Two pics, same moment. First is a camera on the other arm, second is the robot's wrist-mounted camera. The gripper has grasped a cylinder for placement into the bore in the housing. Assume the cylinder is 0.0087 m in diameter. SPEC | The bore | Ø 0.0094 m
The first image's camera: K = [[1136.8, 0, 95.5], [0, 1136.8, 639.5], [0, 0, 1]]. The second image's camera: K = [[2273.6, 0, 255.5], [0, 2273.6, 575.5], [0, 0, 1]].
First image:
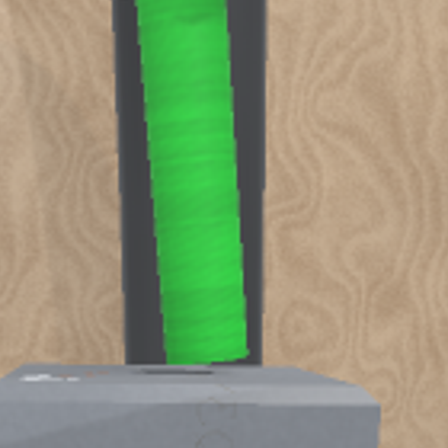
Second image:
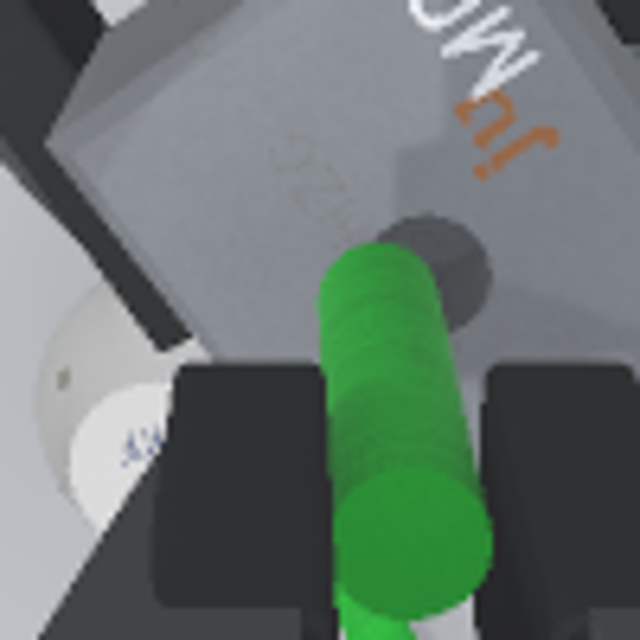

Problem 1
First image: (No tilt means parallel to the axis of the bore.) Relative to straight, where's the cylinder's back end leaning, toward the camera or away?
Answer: It's leaning toward the camera.
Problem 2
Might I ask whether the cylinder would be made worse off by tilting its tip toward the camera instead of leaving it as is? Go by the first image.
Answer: No
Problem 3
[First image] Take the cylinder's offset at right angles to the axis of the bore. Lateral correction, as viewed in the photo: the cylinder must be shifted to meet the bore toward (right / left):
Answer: Left
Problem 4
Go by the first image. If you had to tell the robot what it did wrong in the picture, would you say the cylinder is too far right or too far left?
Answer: I'd say it's too far right.
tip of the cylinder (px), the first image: (206, 359)
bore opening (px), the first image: (172, 372)
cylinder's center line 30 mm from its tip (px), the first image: (184, 50)
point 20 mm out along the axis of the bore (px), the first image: (178, 174)
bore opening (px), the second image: (426, 277)
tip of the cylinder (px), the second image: (377, 300)
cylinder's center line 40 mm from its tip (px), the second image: (403, 493)
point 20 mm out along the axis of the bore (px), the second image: (421, 387)
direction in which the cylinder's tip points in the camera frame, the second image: [0.01, -0.38, 0.92]
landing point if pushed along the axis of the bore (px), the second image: (378, 293)
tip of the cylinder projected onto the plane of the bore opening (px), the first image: (206, 373)
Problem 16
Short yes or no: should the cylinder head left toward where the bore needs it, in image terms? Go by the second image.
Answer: No
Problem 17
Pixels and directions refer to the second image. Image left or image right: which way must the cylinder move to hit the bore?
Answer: Image right
